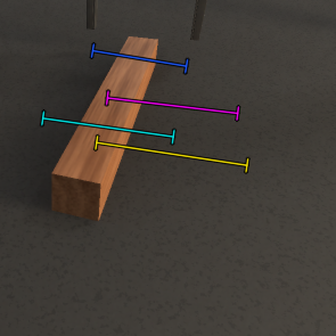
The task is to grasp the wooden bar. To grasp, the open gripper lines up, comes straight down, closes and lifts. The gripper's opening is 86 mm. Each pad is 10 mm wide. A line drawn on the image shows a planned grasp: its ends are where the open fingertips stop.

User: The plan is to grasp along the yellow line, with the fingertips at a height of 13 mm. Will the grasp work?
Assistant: No.
